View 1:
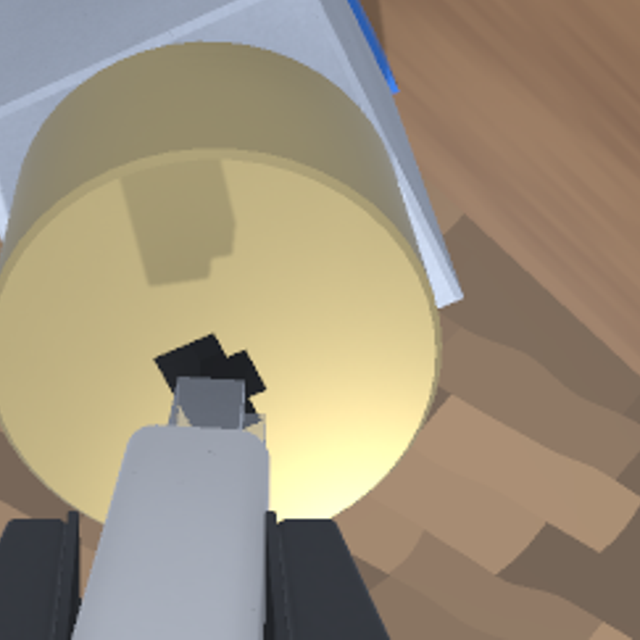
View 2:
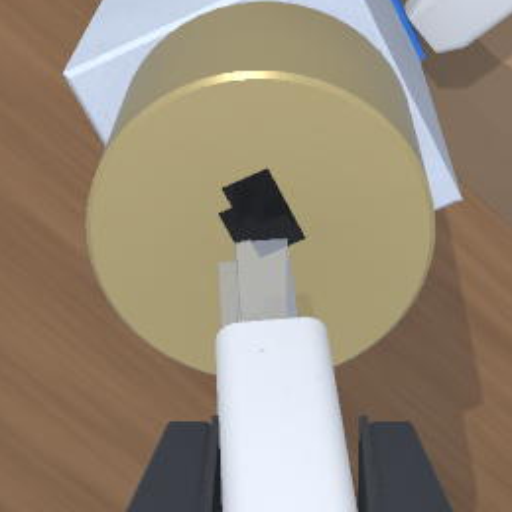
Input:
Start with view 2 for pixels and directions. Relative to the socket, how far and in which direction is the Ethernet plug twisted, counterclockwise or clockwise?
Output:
It's twisted 26° clockwise.
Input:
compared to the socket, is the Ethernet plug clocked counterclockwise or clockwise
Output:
clockwise
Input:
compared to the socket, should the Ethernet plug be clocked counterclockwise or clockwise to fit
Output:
counterclockwise
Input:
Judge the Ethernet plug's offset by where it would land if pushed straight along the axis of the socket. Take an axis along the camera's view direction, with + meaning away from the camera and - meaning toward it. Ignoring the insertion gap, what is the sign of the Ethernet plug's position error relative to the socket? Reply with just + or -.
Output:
+
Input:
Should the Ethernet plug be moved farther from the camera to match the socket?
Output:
No
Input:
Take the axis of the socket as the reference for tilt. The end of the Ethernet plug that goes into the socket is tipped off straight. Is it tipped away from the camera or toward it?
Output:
toward
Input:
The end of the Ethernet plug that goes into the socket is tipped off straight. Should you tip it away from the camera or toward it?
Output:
away
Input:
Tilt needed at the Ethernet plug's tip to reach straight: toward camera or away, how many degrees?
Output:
Away, 11°
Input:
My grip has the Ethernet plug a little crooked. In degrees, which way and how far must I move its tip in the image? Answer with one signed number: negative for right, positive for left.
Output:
-7°
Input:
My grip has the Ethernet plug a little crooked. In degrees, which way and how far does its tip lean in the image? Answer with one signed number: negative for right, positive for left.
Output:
7°
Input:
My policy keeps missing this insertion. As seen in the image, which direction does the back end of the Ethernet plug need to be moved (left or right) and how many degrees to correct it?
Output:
Left, 7 degrees
